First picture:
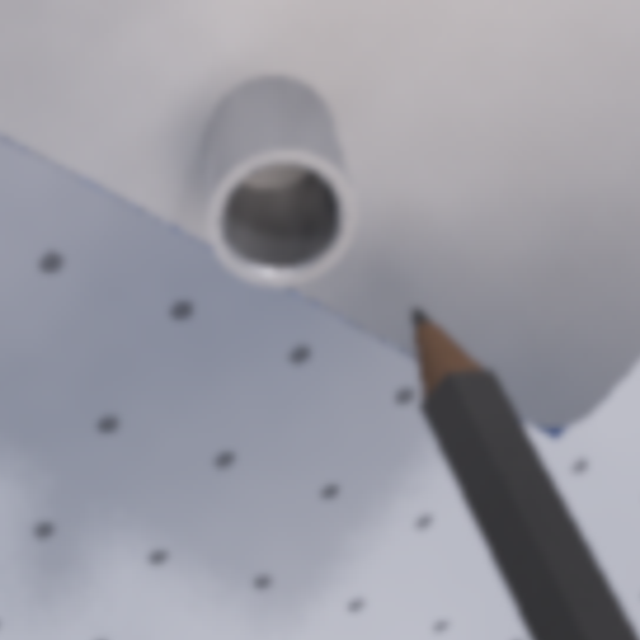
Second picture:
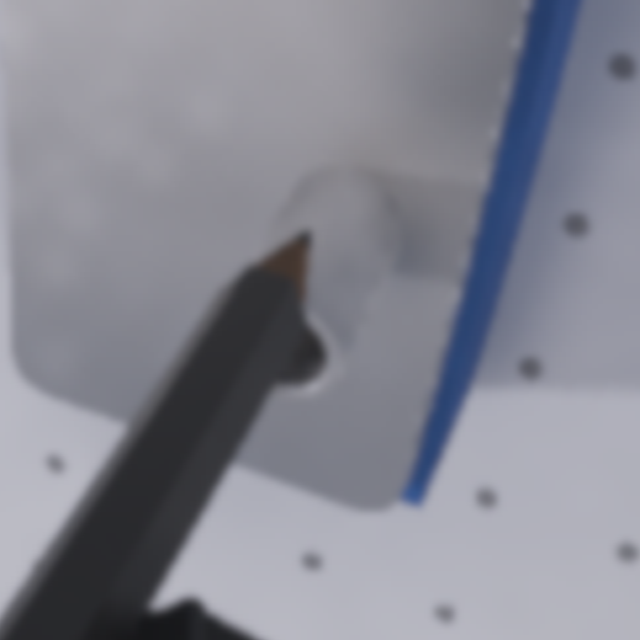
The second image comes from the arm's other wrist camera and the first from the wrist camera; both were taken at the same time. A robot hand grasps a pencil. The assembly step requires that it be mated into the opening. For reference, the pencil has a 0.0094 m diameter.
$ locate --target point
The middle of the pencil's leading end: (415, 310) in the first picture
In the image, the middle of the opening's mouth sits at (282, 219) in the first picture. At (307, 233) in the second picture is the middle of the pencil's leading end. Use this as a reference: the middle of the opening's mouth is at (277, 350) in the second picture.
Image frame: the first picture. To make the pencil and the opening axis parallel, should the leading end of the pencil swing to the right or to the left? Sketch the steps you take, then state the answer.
Leading end at (415, 310)
30 mm back along its center line: (508, 492)
If it were straight, that would be at (464, 462)
The difference has a component of 37.3 px to the right
At about 10.96 px/mm, that's 37.3 / 10.96 = 3.4 mm
Its tail end leans asin(3.4 / 30) = 7° that way, so its leading end points to the left
Answer: Right
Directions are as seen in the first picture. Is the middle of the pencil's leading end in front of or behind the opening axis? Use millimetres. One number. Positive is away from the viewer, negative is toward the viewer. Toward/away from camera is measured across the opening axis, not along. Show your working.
The first picture: leading end at (415, 310), opening at (282, 219)
The second picture: leading end at (307, 233), opening at (277, 350)
Let g be the gap along the axis, d the offset away from the first picture's camera, and s the offset to the right in the first picture
s ≈ 11.2 mm
In the first picture it looks 12.2 mm out along the axis: 0.4 g + 0.91 d - 0.09 s = 12.2
In the second picture it looks -12.3 mm out along the axis: 0.72 g - 0.61 d - 0.34 s = -12.3
Solving: g = 0.4 mm, d = 14.4 mm
Answer: 14.4
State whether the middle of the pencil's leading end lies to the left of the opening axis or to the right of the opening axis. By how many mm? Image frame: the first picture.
Right, 11.2 mm
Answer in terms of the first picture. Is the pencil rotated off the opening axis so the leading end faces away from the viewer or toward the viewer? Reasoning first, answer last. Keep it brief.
If it were straight, the pencil would be seen about 29° from end-on
It's seen about 39° from end-on
Its tail end leans 39 - 29 = 10° away from the viewer, so its leading end points toward the viewer
Answer: Toward
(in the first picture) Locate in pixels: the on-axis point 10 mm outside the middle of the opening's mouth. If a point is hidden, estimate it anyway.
(288, 260)
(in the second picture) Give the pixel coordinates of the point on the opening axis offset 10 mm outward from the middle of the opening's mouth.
(246, 409)
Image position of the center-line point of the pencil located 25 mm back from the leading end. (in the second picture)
(236, 351)
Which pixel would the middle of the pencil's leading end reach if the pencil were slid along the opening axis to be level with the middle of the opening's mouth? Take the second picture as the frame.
(308, 232)
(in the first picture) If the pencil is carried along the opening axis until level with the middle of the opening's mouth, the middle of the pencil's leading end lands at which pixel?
(415, 309)
